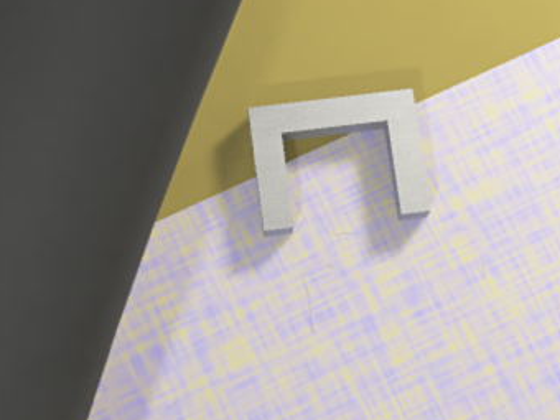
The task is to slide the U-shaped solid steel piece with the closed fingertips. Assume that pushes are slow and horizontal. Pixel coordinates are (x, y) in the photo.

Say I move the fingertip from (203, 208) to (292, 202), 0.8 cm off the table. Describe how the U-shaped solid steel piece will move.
It slides, and turns counterclockwise by about 15° (seen from above).
